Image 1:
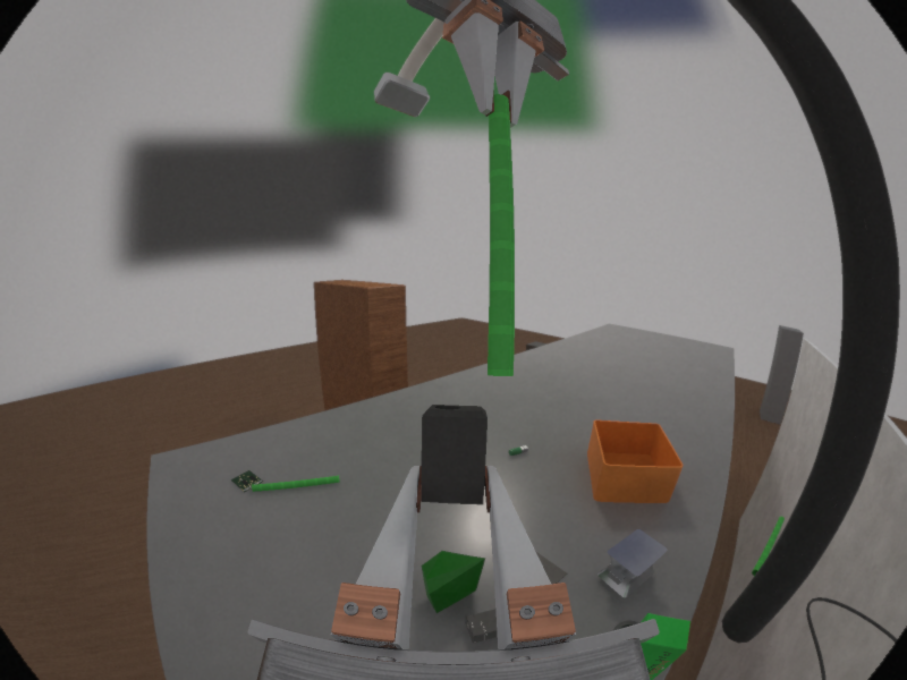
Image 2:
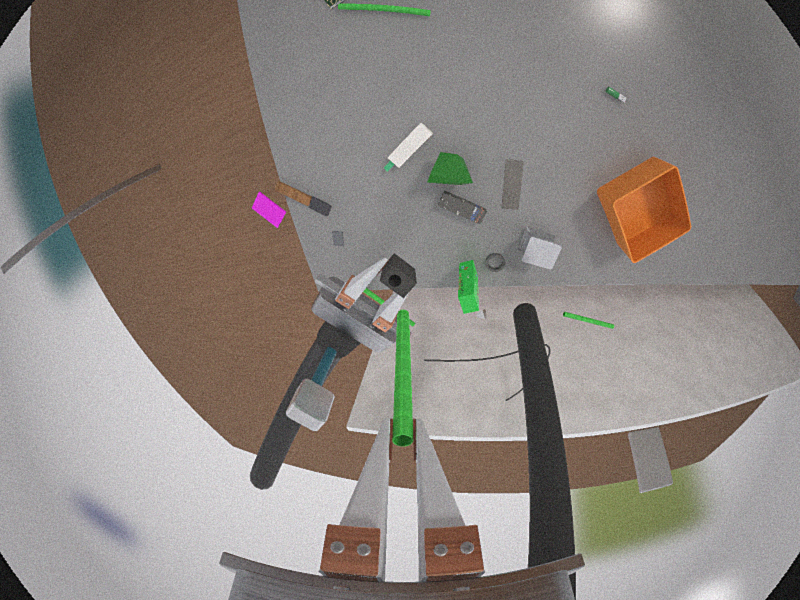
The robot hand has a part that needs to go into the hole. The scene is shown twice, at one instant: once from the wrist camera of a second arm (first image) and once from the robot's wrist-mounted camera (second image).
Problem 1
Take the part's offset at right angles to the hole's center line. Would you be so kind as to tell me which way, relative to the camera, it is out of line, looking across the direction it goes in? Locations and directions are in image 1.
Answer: Toward the camera
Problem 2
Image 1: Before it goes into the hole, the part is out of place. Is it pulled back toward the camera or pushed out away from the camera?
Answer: Pulled back
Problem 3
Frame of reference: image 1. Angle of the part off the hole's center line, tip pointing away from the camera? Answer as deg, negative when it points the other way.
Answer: 0.0
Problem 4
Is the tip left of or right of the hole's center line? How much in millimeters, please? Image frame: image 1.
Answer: Right, 19.9 mm
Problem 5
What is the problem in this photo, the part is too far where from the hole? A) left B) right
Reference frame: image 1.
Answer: B
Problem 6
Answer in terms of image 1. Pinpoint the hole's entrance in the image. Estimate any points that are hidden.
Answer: [447, 407]
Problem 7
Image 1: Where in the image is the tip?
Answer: [500, 375]
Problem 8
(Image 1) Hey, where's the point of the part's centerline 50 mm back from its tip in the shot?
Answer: [502, 242]
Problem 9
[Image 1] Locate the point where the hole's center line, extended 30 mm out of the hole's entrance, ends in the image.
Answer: [449, 334]
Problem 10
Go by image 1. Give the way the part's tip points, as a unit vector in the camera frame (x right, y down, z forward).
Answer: [-0.03, 1.00, -0.05]
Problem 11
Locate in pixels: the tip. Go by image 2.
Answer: [403, 314]
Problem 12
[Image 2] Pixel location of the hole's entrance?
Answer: [394, 280]
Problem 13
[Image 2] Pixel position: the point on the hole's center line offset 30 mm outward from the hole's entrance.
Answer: [393, 295]
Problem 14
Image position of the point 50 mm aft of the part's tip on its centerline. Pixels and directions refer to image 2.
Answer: [403, 350]
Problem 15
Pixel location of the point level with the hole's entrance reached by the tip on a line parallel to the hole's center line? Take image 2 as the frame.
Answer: [403, 306]
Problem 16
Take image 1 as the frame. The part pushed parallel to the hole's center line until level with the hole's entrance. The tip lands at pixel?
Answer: [498, 414]
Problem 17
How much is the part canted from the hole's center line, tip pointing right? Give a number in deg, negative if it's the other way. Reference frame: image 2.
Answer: 0.0
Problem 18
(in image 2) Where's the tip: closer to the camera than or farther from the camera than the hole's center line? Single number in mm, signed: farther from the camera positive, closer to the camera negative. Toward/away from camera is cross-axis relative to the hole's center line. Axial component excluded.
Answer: +23.1
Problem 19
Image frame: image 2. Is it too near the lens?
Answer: No
